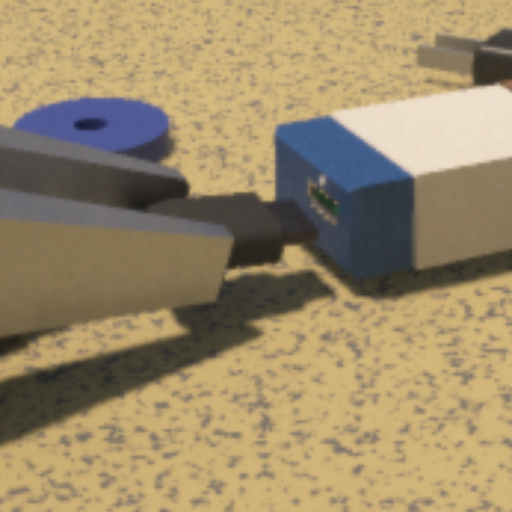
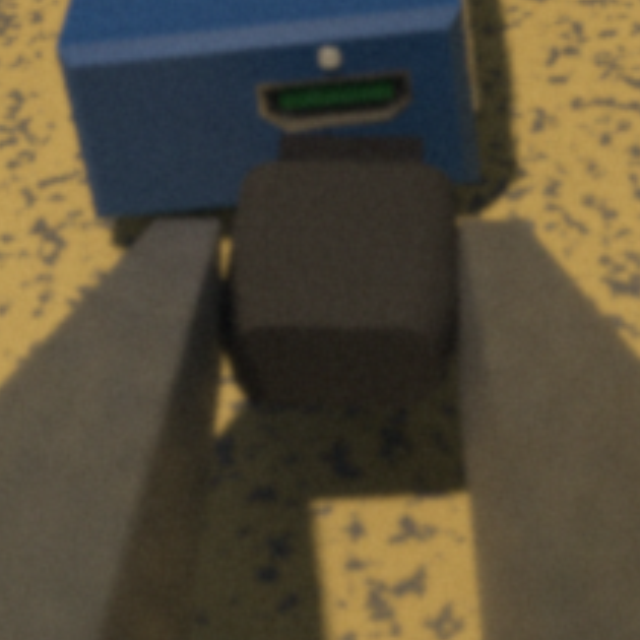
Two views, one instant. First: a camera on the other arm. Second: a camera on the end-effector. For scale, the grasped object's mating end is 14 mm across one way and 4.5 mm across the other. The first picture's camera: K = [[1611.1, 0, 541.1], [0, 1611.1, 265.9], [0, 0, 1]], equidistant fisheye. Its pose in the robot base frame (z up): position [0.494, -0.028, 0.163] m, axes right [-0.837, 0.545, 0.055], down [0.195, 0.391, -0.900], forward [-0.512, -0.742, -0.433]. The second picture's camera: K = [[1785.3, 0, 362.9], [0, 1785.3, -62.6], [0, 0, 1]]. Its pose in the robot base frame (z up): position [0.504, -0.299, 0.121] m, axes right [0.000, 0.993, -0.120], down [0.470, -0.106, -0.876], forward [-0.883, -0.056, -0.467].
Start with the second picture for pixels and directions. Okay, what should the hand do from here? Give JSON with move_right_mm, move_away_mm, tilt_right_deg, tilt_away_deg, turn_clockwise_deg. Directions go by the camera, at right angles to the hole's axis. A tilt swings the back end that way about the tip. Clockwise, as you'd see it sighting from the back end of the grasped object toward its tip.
{"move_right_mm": -1.7, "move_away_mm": -2.8, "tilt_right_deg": 2, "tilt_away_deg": 5, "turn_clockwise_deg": -7}
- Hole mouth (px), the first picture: (323,203)
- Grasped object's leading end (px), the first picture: (305,223)
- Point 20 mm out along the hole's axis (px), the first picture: (238,220)
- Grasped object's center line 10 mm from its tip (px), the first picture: (262,227)
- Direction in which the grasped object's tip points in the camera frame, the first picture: [0.84, -0.10, 0.53]
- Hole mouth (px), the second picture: (336,101)
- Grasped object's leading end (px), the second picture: (352,154)
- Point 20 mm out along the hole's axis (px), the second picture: (333,224)
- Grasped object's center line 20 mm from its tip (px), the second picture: (343,268)
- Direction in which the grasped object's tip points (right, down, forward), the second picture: [0.04, -0.39, 0.92]
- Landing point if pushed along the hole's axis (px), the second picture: (352,125)
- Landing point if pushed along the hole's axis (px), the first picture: (326,218)

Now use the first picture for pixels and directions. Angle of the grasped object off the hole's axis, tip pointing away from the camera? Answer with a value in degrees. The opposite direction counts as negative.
1

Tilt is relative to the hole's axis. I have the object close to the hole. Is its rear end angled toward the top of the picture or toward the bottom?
Top

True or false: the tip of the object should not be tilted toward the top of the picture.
False

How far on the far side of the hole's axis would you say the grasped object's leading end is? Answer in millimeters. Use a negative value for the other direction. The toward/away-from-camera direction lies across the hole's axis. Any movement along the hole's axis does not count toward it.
0.2
